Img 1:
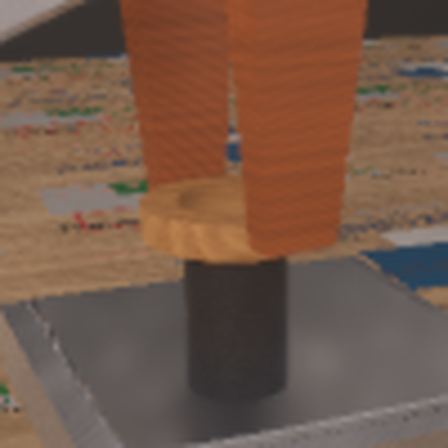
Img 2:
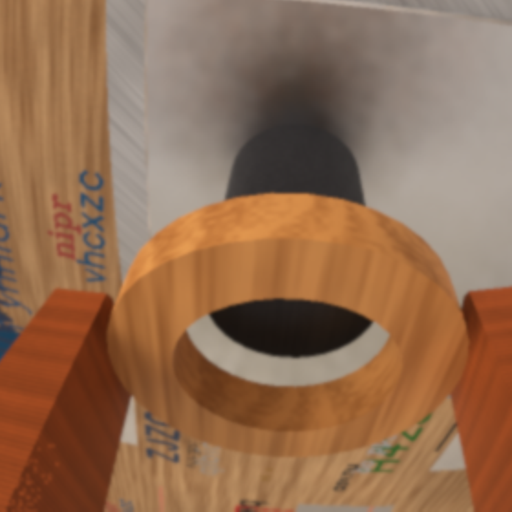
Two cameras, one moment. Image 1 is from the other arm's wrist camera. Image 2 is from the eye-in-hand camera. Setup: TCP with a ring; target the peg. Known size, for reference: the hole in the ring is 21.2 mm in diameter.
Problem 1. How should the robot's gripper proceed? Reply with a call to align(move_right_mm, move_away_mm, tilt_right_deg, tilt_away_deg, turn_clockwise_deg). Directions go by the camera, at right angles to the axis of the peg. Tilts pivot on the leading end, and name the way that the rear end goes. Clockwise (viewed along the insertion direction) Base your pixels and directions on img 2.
align(0.4, 0.3, 0, 0, 0)
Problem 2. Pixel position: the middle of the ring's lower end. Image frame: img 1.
(235, 233)
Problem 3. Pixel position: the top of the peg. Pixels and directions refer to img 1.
(236, 252)
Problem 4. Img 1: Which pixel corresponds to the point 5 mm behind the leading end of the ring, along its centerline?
(234, 205)
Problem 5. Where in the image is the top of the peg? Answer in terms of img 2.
(292, 304)
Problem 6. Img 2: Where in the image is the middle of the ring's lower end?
(288, 327)
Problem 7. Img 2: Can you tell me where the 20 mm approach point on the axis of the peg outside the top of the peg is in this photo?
(289, 469)
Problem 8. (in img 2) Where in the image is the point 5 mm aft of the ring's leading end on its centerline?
(287, 365)
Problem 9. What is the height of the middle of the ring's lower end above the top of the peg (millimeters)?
3.8 mm
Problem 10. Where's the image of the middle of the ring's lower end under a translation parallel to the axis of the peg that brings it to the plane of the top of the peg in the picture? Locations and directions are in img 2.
(288, 301)
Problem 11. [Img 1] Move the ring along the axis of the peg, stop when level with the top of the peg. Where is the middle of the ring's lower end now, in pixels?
(235, 253)
